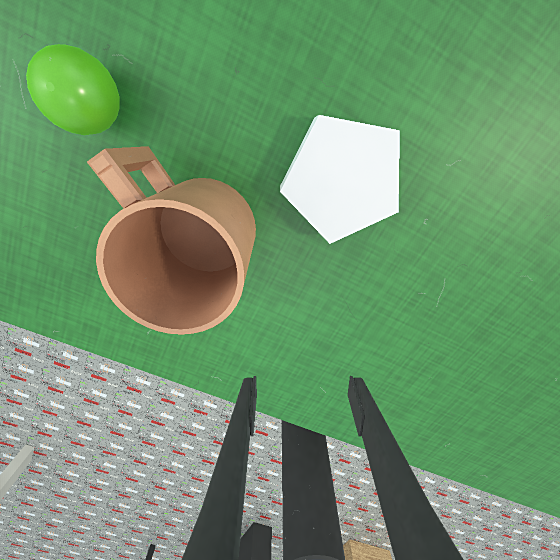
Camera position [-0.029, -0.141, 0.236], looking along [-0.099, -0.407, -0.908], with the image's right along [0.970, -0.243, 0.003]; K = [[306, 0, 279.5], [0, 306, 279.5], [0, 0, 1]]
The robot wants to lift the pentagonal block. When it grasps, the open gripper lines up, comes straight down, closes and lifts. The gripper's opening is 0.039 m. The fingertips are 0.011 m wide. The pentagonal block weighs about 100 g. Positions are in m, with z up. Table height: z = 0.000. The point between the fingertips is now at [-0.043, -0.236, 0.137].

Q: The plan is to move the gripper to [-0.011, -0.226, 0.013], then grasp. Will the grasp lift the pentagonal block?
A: No.
